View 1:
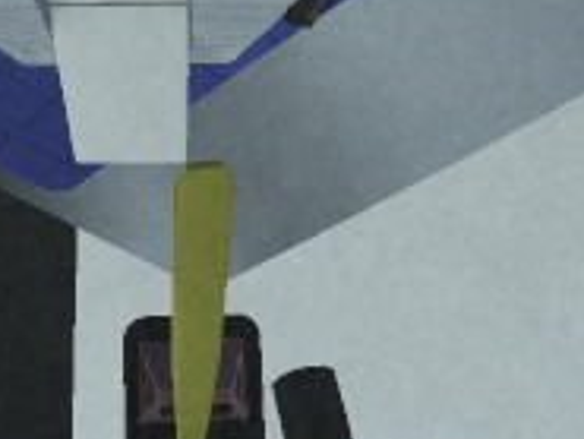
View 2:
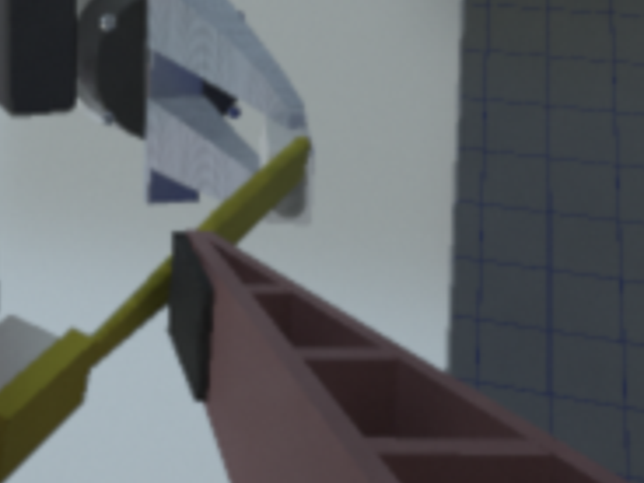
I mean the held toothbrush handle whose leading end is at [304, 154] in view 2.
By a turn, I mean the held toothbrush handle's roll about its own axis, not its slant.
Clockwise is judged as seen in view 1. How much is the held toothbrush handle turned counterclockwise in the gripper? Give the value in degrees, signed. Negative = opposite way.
+8

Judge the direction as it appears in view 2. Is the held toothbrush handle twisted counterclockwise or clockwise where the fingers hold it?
Clockwise
